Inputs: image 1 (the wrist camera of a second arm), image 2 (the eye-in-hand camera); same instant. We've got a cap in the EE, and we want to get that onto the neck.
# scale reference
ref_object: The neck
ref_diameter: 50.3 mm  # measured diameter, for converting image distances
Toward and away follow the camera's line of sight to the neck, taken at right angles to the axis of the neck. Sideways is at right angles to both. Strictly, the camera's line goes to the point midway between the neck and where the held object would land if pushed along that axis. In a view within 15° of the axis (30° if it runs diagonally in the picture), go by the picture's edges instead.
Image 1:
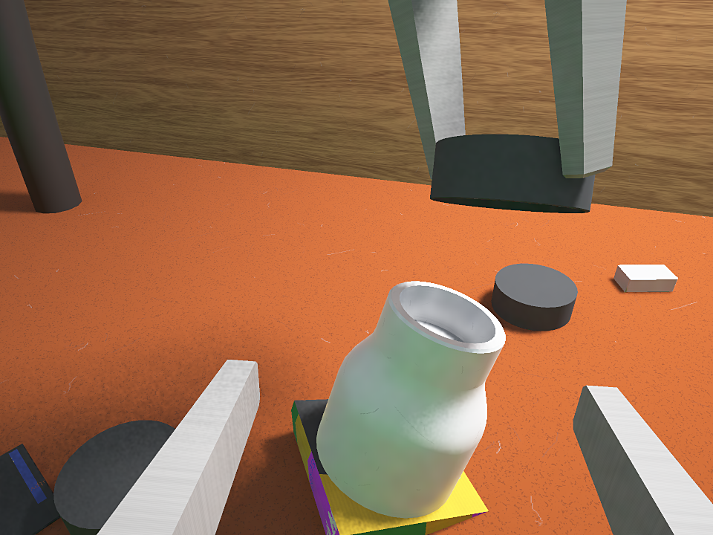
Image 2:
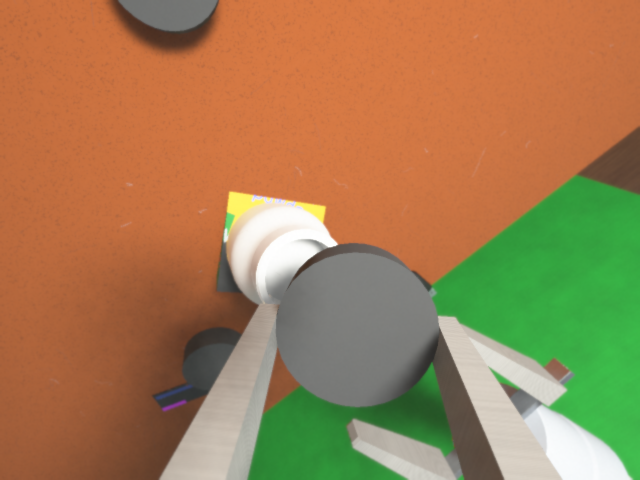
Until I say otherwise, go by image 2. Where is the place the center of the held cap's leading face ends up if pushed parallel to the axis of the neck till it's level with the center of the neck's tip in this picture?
(313, 276)

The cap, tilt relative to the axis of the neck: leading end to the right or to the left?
Right

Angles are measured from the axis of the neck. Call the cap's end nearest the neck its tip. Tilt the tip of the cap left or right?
Left

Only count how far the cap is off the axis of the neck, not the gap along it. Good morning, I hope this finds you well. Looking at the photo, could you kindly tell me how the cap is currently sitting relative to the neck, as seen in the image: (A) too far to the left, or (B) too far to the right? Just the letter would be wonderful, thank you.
B

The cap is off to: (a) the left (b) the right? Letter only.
b

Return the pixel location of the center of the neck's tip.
(303, 276)

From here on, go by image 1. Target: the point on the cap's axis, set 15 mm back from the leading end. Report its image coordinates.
(511, 163)

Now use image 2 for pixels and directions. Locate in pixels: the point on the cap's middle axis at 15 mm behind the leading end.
(355, 326)

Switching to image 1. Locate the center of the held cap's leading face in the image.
(506, 205)

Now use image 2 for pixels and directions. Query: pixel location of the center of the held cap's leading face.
(353, 310)

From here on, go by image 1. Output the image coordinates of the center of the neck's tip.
(447, 312)

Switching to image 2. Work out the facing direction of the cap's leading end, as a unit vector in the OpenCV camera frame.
[0.07, -0.15, 0.99]

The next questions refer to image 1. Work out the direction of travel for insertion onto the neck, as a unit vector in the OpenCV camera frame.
[-0.29, 0.86, 0.41]

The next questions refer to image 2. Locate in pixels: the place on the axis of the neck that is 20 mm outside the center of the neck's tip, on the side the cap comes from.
(316, 288)

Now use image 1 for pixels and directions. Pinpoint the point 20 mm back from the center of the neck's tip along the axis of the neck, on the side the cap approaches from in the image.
(466, 269)

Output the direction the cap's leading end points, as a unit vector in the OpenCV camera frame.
[-0.10, 0.99, 0.09]

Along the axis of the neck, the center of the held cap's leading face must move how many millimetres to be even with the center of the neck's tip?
50 mm

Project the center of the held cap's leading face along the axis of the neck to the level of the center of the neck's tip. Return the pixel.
(454, 319)

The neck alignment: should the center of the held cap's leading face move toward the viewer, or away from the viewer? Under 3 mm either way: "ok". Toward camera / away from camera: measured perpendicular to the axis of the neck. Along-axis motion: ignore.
Away

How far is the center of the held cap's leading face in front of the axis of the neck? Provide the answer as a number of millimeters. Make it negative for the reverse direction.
4
